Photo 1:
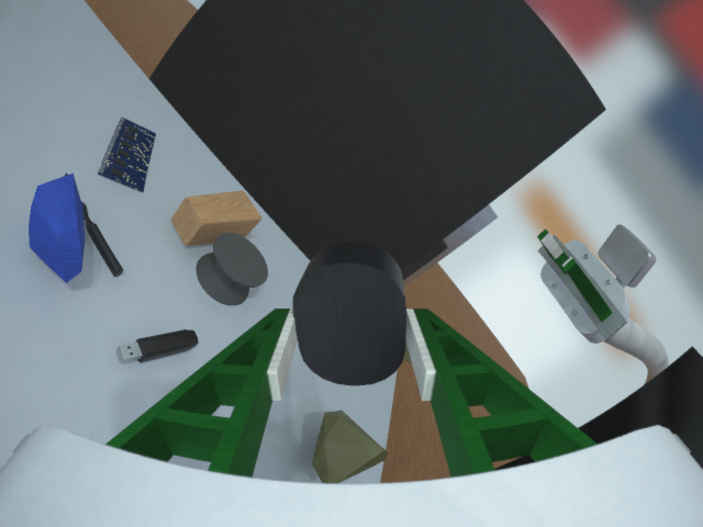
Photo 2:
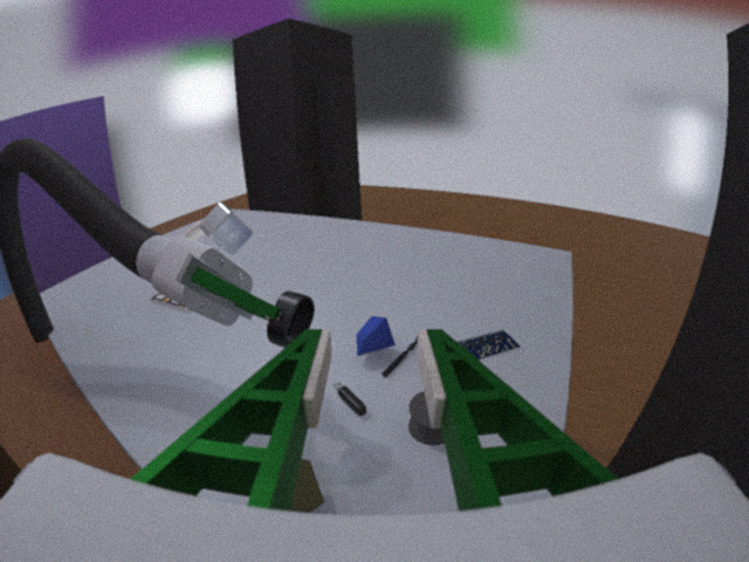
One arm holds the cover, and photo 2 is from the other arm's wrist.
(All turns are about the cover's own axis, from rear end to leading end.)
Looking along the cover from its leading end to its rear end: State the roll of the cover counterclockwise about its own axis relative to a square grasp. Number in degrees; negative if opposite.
-3
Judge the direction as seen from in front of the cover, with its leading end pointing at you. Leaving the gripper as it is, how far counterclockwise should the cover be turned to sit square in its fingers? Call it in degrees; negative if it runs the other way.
+3
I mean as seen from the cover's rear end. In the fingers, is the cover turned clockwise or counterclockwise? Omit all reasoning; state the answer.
Counterclockwise
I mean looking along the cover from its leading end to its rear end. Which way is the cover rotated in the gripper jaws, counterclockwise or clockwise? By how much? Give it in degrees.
3 degrees clockwise
